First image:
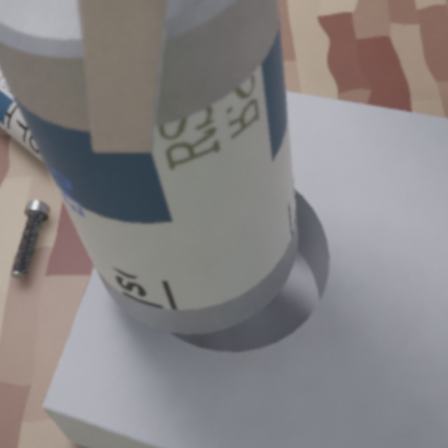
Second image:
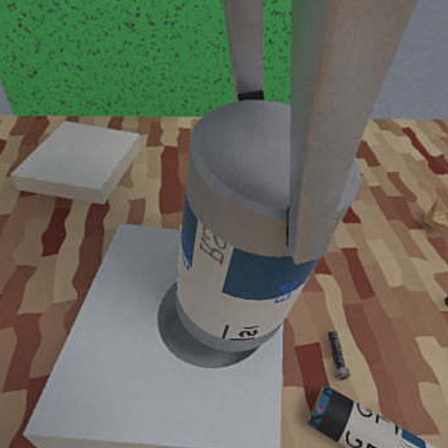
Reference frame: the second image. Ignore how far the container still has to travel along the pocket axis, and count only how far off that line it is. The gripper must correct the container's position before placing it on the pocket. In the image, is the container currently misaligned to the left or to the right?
To the right

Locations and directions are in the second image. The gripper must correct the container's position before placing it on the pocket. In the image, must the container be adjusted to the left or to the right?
To the left

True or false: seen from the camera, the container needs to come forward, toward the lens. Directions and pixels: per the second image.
True

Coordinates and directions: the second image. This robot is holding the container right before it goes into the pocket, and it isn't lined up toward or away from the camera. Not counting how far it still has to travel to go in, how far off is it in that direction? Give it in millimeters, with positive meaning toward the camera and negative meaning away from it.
-3.1 mm

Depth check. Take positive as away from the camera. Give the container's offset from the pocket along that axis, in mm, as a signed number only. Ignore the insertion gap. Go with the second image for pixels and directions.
+3.1

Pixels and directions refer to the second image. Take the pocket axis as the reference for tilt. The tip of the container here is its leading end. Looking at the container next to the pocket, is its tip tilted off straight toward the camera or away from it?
Its tip is tilted off away from the camera.

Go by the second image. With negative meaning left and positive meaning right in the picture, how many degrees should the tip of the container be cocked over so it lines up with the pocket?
6.1°
